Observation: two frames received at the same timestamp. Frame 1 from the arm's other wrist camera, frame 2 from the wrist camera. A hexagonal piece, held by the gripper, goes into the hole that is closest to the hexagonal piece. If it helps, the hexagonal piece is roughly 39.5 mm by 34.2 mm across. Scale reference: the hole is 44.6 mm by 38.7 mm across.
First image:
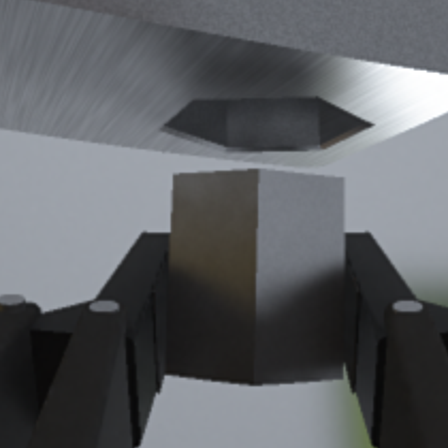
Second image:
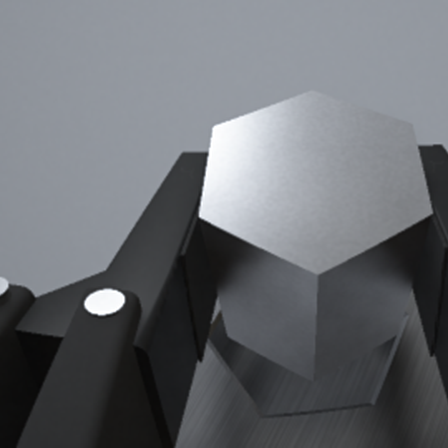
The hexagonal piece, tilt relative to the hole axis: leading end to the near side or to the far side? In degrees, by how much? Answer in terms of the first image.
3° to the near side
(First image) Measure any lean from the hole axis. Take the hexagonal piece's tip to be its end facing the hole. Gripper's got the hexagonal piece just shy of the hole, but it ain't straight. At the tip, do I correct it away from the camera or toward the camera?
Away
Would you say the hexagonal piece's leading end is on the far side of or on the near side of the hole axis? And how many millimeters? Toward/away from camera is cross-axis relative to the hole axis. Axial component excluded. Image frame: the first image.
2.8 mm to the far side
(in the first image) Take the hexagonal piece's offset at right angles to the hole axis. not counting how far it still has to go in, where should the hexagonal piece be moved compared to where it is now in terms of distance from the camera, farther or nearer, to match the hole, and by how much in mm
nearer, 2.8 mm
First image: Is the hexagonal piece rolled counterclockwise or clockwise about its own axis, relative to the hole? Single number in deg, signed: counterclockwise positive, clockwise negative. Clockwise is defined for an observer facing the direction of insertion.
24
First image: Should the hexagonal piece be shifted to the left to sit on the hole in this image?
No
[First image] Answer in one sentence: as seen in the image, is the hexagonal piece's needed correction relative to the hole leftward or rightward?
Its needed correction is rightward.
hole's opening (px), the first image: (265,128)
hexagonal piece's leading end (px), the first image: (258,183)
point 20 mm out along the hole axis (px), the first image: (264,221)
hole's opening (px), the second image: (307,329)
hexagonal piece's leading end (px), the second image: (312,296)
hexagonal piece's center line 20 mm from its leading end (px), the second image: (313,243)
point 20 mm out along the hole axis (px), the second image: (306,290)
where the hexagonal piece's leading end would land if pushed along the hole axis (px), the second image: (312,318)
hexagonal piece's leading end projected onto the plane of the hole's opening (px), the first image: (259,132)
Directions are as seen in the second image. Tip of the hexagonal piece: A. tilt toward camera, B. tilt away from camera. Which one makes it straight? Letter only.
B
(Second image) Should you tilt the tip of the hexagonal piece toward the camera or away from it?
away
